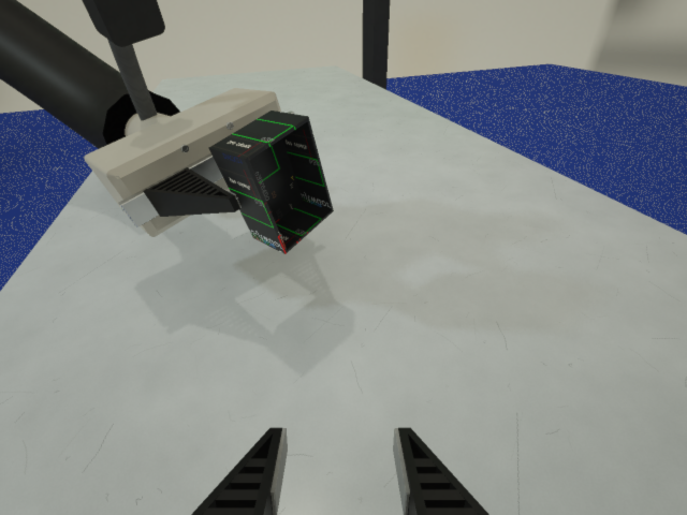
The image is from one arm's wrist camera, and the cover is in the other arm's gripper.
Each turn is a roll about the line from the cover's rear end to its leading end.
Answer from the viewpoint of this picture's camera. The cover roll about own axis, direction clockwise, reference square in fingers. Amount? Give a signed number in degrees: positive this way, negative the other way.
-1
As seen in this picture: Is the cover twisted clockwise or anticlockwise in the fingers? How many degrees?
anticlockwise, 1°
